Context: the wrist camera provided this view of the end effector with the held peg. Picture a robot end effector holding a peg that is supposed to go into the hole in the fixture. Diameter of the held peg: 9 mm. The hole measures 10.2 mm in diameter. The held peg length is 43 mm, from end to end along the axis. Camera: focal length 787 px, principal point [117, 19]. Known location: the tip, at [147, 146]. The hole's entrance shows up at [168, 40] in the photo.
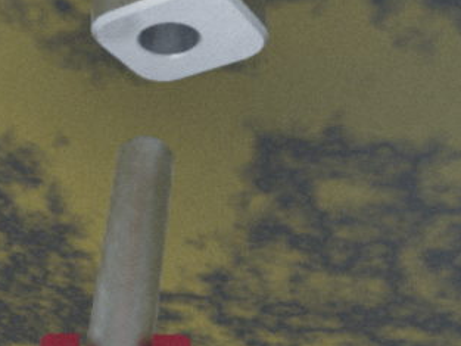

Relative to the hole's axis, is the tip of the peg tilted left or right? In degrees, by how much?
7° right
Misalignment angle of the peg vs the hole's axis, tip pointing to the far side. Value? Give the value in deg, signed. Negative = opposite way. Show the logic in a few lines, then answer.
If it were straight, the peg would be seen about 65° from end-on
It's seen about 57° from end-on
Its tail end leans 65 - 57 = 8° to the near side, so its tip points to the far side
=> 8
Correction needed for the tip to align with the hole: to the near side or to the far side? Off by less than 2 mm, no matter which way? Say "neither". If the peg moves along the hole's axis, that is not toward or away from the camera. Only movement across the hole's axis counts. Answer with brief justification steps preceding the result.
Tip at [147, 146], hole at [168, 40]
Gap along the axis ≈ 16.3 mm
Pushed straight in, it lands at [145, 58]
Its miss has a component of 17.3 px to the far side
Scale that way ≈ 3.16 px/mm
Offset = 17.3 / 3.16 = 5.5 mm
=> Near side
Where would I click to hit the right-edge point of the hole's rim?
[199, 40]
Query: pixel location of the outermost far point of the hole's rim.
[168, 56]
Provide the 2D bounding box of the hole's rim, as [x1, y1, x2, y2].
[138, 23, 199, 56]
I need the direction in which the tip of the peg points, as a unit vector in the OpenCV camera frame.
[0.14, -0.74, 0.66]
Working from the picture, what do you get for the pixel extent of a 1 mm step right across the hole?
6.1
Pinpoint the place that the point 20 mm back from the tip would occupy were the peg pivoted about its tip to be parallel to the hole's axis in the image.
[149, 273]
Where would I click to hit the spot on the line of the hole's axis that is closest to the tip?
[172, 130]
